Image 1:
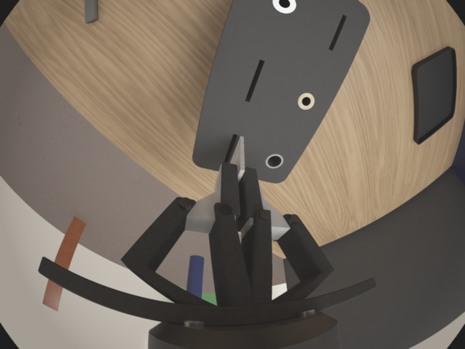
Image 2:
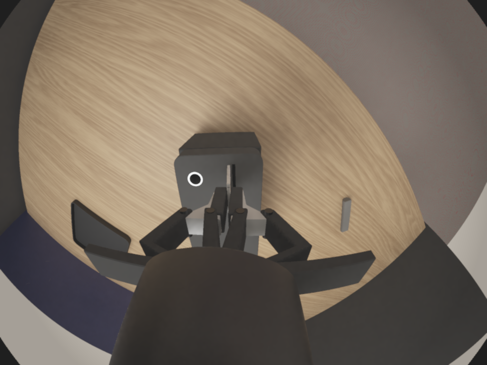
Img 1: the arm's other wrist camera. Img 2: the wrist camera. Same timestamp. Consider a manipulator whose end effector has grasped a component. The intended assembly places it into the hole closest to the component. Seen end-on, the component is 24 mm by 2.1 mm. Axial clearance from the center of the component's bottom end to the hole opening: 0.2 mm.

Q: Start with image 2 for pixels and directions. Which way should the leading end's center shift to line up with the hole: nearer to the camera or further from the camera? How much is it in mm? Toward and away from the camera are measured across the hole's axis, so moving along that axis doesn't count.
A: nearer, 0.7 mm
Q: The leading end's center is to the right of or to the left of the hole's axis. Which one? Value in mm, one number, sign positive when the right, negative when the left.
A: -3.9
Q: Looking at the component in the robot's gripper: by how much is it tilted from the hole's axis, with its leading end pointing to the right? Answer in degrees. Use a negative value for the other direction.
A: -2
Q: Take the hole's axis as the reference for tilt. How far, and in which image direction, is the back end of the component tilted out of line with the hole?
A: 2° to the right
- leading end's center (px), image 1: [236, 151]
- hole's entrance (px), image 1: [230, 150]
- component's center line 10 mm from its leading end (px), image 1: [235, 160]
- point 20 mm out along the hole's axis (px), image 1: [229, 170]
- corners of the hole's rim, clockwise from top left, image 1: [233, 133], [237, 134], [227, 164], [223, 163]
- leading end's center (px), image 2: [229, 178]
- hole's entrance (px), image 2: [233, 178]
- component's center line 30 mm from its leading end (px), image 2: [229, 198]
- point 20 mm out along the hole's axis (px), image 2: [233, 190]
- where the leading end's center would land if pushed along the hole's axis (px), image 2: [229, 178]
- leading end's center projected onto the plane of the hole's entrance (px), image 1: [236, 151]
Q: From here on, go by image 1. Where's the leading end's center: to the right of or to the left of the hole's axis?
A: right
